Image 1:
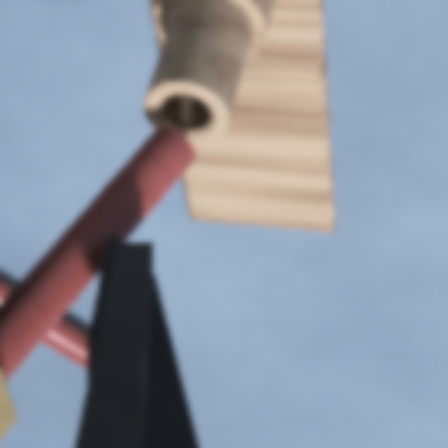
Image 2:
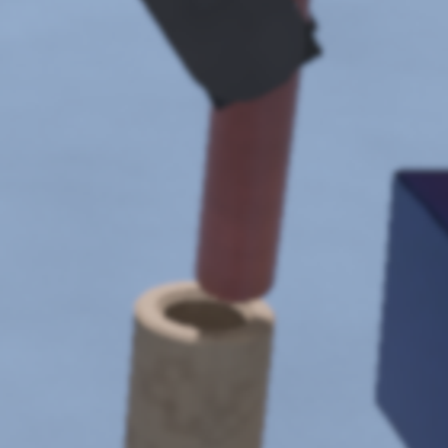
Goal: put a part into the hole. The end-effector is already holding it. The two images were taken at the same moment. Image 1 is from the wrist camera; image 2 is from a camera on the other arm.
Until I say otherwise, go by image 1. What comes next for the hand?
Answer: Swing the part's tail end 20° right and 5° closer to the camera, pivoting on its leading end. Shift the part 2 mm closer to the camera. Then guide it straight in.
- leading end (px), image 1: (174, 145)
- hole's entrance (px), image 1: (185, 115)
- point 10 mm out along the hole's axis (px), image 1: (169, 166)
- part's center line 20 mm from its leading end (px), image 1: (93, 239)
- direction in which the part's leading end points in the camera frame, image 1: [0.54, -0.66, 0.52]
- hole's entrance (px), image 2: (205, 309)
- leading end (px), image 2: (234, 274)
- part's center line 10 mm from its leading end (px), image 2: (243, 192)
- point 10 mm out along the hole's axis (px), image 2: (214, 207)
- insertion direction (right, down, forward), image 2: [-0.01, 0.93, 0.37]
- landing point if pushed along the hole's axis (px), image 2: (230, 315)
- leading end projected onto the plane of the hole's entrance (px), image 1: (180, 125)
